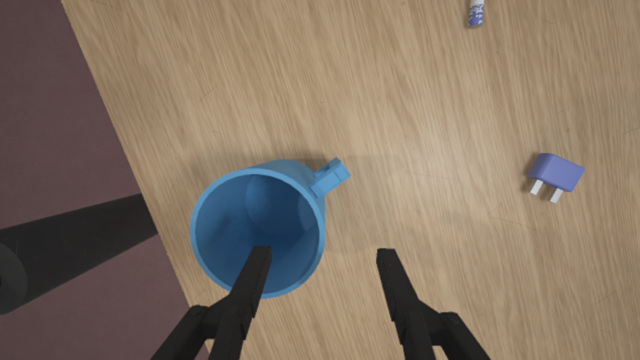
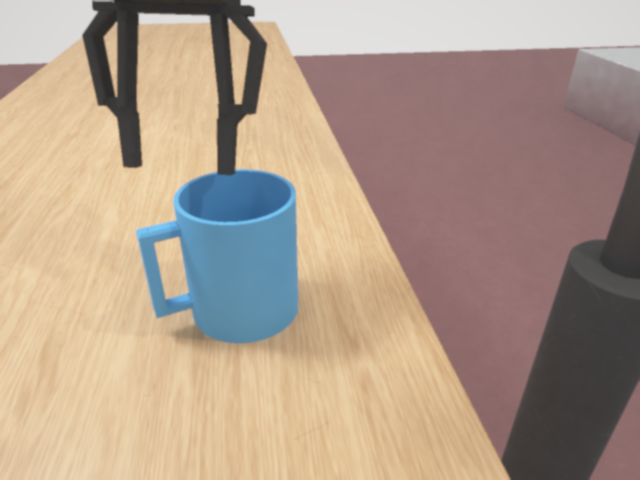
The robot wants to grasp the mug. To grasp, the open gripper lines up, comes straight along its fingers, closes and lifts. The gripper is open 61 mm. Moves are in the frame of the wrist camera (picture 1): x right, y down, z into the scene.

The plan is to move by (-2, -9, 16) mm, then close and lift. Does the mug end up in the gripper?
Yes.
